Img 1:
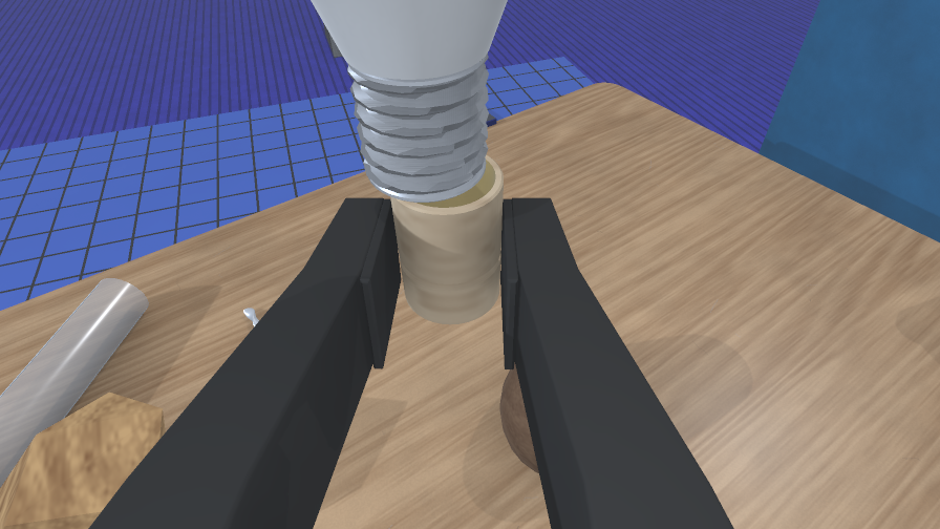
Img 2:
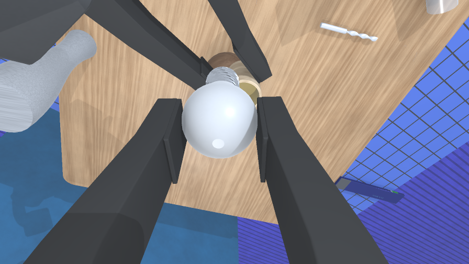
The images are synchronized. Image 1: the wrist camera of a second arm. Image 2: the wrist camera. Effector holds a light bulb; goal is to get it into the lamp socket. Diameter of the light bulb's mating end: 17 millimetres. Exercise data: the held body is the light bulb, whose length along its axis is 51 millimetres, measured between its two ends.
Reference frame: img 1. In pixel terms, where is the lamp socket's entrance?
x=446, y=176
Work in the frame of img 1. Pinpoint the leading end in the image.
x=426, y=167
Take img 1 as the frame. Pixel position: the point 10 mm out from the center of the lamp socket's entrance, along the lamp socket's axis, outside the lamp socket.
x=443, y=129
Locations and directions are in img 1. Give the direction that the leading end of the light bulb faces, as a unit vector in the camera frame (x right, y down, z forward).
[0.01, 0.71, 0.71]
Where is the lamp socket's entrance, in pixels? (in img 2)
x=243, y=96
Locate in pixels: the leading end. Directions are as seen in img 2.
x=222, y=81
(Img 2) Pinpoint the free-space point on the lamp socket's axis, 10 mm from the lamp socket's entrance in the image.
x=244, y=105
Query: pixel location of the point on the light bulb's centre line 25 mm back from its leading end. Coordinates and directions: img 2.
x=221, y=106
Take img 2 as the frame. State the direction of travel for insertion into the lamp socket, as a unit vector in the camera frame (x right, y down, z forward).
[0.00, -0.58, 0.81]
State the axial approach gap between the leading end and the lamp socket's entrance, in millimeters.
16.6
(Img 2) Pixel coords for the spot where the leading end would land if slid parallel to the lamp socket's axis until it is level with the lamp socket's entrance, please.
x=223, y=68
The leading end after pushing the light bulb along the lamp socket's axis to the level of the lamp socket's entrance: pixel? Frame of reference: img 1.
x=434, y=254
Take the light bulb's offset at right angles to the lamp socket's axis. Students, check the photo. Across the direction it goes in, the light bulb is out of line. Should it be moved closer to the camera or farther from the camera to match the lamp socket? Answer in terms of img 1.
Farther
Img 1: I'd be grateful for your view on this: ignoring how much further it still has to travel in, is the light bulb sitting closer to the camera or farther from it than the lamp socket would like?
closer
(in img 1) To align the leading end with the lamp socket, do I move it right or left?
Right
